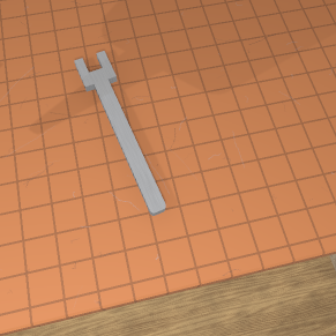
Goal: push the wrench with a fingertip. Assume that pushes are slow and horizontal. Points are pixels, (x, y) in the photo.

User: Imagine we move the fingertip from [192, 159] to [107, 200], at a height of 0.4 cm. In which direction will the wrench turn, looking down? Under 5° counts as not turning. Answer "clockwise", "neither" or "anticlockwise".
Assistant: clockwise
